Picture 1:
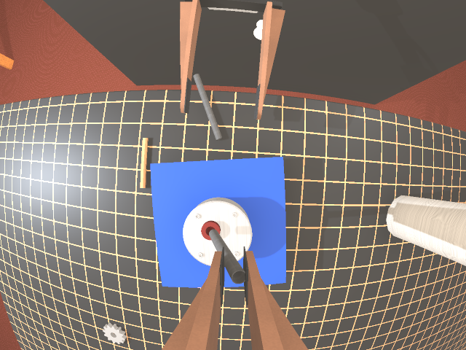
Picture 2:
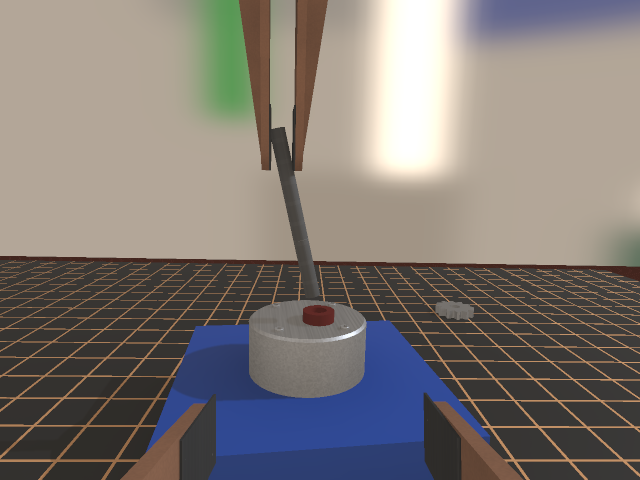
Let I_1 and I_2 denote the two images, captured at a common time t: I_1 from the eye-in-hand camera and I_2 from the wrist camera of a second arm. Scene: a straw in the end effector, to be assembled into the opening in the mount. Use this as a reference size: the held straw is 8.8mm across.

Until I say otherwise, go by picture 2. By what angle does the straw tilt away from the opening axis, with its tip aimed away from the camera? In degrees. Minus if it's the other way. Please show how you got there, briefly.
If it were straight, the straw would be seen about 73° from end-on
It's seen about 72° from end-on
Its tail end leans 73 - 72 = 1° nearer to the camera, so its tip points further from the camera
Answer: 1
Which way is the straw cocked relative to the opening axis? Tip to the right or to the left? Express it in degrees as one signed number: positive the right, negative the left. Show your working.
Tip at [312, 295]
50 mm back along its center line: [295, 213]
If it were straight, that would be at [314, 211]
The difference has a component of 19.3 px to the left
At about 1.74 px/mm, that's 19.3 / 1.74 = 11.1 mm
Its tail end leans asin(11.1 / 50) = 13° that way, so its tip points to the right
Answer: 13
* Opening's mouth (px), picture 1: [210, 231]
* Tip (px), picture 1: [213, 233]
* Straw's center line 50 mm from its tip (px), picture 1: [223, 250]
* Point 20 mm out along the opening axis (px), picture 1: [208, 236]
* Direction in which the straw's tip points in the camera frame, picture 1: [-0.23, 0.04, 0.97]
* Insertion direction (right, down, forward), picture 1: [0.00, 0.03, 1.00]
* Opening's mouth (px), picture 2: [318, 310]
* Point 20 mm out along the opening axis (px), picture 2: [319, 277]
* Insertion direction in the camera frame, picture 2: [-0.02, 0.99, 0.16]
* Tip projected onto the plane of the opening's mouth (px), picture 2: [312, 310]
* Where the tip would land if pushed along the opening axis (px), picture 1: [214, 231]
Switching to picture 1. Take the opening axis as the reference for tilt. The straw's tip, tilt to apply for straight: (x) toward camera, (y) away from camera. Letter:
x
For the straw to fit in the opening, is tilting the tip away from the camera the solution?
No
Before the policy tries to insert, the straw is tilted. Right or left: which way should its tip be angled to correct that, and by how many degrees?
Right, 12 degrees
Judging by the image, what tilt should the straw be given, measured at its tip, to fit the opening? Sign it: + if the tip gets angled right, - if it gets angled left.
12°
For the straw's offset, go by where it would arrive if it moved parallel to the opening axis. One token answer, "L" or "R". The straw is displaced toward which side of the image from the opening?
R
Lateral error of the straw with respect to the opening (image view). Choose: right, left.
Right
